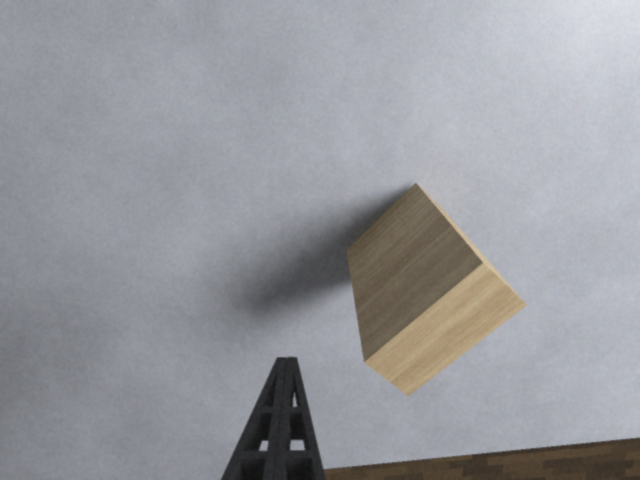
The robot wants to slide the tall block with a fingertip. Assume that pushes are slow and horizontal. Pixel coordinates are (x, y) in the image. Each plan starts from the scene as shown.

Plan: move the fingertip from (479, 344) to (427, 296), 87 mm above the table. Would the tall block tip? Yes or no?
Yes

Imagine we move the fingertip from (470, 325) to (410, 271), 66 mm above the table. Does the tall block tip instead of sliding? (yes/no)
yes
